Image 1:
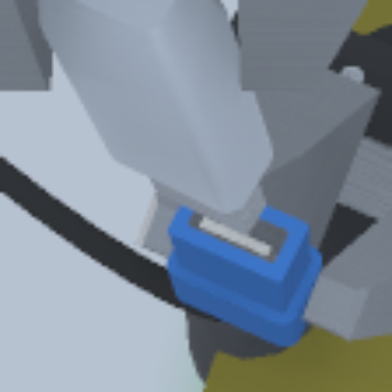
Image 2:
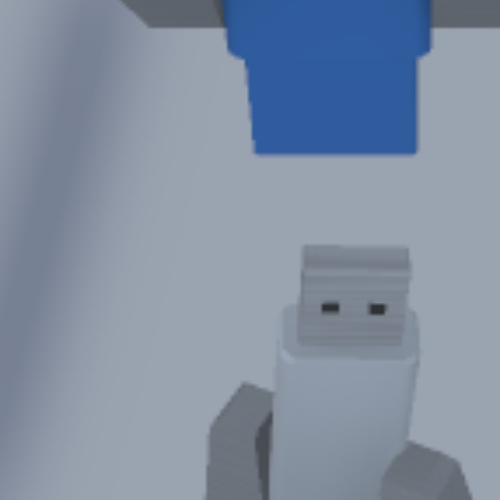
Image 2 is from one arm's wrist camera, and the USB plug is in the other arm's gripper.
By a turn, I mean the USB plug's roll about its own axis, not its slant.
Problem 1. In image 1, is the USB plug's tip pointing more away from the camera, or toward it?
Away

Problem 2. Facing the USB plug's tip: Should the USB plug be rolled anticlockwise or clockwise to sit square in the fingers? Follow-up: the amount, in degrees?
Clockwise, 30°

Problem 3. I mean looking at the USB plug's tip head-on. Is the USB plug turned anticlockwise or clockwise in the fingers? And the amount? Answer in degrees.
Anticlockwise, 30°

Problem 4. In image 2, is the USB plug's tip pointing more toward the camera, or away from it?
Toward
